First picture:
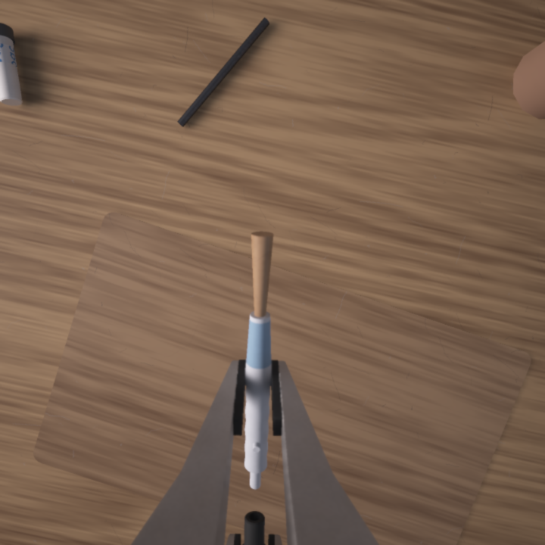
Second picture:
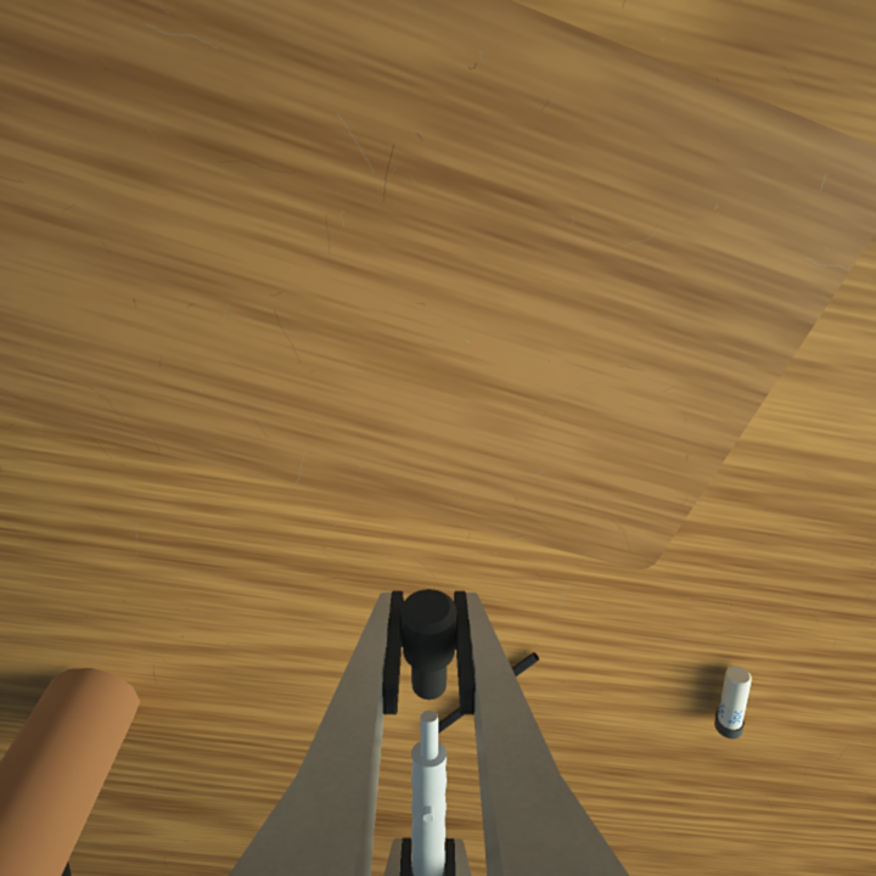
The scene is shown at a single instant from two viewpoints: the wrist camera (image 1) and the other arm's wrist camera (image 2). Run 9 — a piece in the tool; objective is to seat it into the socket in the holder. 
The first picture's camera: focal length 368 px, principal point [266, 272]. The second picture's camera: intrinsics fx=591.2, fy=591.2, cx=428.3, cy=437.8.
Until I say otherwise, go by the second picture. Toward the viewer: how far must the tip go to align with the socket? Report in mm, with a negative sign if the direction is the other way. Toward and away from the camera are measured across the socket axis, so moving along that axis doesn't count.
0

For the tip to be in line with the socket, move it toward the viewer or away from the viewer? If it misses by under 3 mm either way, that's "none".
none

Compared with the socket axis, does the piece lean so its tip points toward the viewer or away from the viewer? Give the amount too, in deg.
away, 19.3°

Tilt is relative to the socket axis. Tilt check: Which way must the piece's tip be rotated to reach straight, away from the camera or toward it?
The tip must be rotated 19.3° toward the camera.

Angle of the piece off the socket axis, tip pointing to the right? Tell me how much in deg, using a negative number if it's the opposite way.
0.7
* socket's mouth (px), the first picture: [254, 516]
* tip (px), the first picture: [255, 484]
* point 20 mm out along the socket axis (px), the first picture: [255, 459]
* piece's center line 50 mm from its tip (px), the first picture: [258, 360]
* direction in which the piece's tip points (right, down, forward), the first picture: [-0.03, 0.94, 0.34]
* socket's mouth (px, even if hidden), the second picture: [429, 684]
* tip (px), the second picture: [429, 716]
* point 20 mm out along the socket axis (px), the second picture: [429, 737]
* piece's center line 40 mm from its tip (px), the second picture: [428, 861]
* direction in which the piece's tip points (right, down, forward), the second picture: [0.01, -0.96, -0.26]
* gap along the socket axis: 11 mm
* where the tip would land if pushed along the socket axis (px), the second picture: [429, 685]
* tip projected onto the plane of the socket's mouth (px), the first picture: [254, 516]

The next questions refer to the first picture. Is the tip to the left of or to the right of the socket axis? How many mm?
0 mm
